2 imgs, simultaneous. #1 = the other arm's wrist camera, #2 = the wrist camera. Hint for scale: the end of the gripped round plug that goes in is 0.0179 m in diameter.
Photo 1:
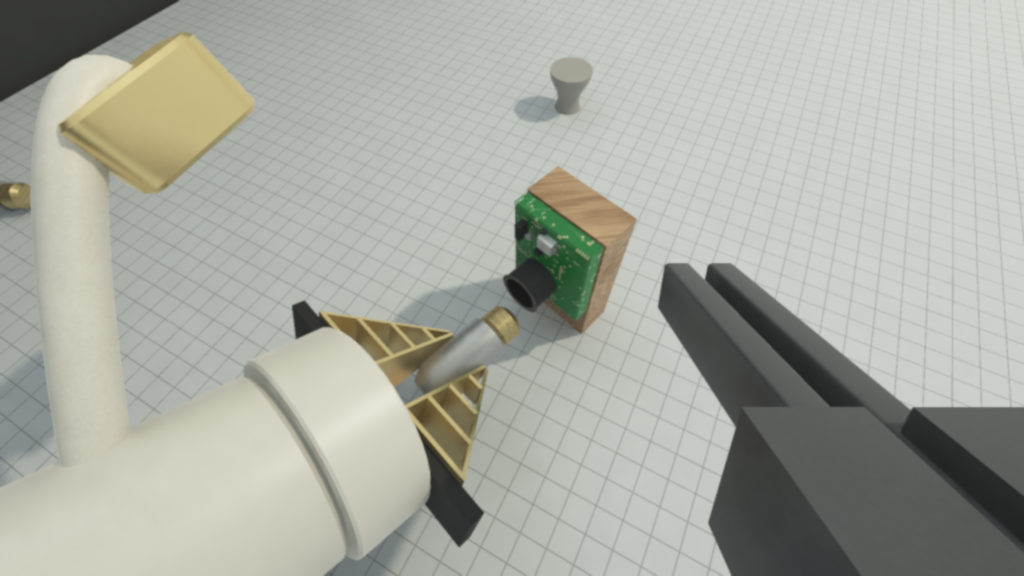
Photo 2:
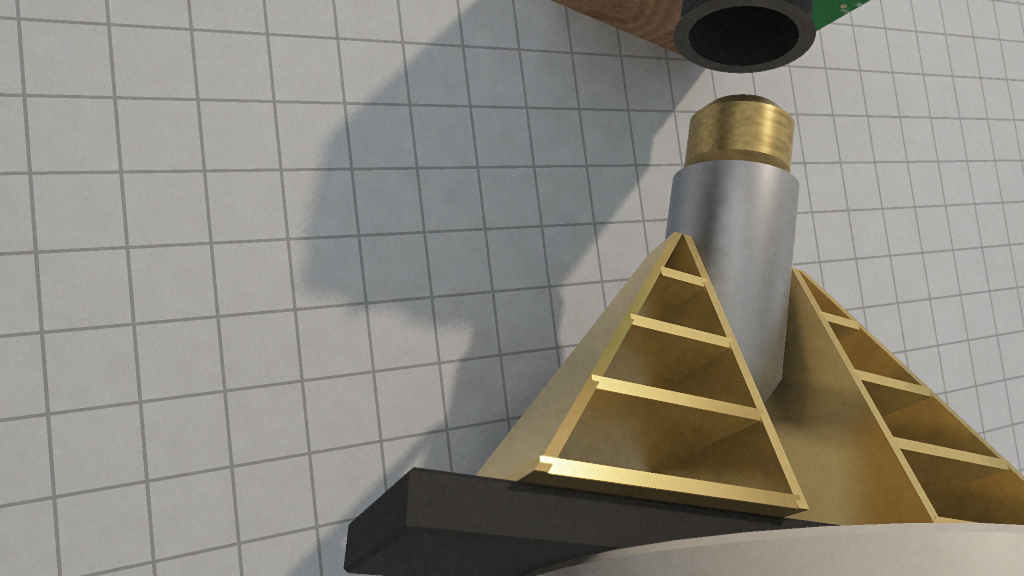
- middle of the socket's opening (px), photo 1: [519, 293]
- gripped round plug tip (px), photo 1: [510, 316]
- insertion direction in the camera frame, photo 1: [0.71, -0.61, 0.35]
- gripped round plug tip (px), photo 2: [742, 111]
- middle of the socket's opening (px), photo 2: [742, 37]
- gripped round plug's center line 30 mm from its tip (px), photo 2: [724, 272]
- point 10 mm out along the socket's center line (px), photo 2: [736, 90]
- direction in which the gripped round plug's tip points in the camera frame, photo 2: [0.17, -0.97, 0.19]
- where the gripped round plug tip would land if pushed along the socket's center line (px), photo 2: [748, 55]
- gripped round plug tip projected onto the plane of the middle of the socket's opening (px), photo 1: [526, 302]
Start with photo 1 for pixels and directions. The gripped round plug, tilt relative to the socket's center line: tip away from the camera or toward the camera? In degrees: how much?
0°
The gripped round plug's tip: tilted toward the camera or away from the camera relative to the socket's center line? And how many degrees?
0°
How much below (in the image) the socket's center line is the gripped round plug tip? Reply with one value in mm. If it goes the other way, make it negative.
+5.6
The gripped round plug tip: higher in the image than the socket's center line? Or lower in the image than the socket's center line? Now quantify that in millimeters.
lower, 5.6 mm
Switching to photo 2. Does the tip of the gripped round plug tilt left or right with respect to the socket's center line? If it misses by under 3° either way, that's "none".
none
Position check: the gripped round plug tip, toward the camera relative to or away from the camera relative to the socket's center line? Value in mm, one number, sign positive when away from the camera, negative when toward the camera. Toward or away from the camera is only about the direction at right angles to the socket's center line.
+5.7
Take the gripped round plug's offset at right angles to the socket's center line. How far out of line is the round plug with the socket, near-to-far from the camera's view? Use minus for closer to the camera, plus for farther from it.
+5.7 mm
